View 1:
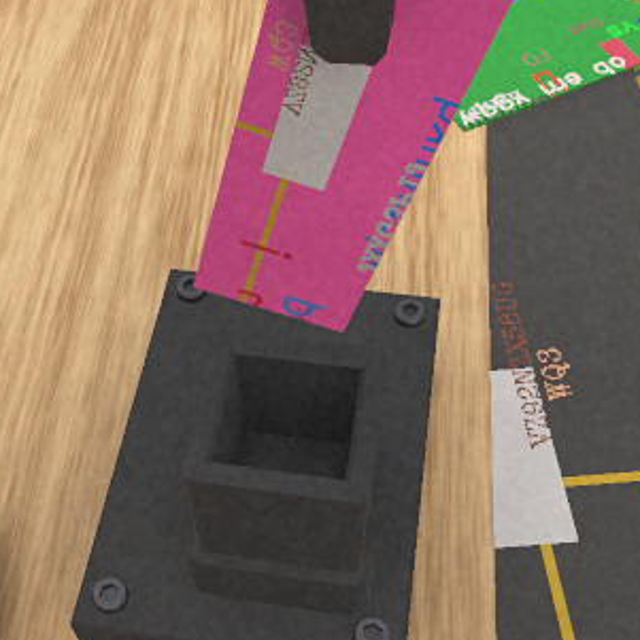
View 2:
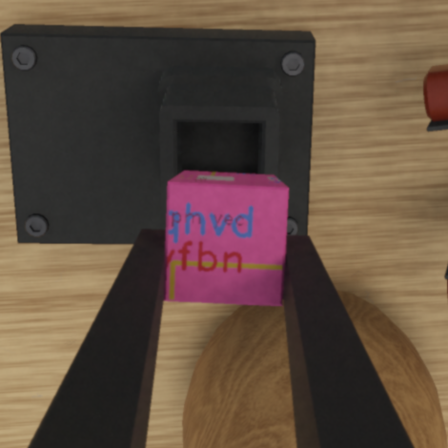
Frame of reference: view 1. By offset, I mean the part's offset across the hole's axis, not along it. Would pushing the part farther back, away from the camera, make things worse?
No
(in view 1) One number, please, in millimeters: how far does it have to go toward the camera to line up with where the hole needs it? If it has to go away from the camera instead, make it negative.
-2 mm
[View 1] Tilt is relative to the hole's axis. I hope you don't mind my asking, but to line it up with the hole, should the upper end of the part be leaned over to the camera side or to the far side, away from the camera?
Far side
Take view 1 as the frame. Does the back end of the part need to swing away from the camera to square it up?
Yes
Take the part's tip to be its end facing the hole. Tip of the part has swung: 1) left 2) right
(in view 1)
1
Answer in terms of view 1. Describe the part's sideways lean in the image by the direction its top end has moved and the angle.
Right, 14°
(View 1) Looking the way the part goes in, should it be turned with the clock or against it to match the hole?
Against it
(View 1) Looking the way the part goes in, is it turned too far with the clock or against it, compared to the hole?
With it
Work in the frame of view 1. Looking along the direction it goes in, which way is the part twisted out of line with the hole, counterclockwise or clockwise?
It's twisted 2° clockwise out of line.
